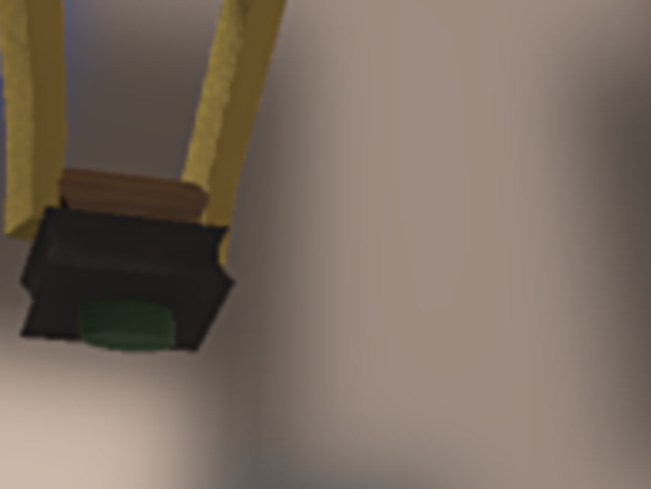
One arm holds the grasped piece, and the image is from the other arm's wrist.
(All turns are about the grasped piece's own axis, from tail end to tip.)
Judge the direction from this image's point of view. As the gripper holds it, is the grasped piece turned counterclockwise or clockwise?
counterclockwise

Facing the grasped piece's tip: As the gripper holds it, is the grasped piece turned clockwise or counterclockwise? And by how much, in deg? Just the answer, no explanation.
counterclockwise, 16 deg

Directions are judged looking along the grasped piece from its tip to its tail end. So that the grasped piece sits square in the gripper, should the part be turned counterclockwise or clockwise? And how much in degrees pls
clockwise, 16 deg

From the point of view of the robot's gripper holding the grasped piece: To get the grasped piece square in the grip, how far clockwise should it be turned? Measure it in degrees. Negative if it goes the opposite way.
-16

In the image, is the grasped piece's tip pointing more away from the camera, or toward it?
toward
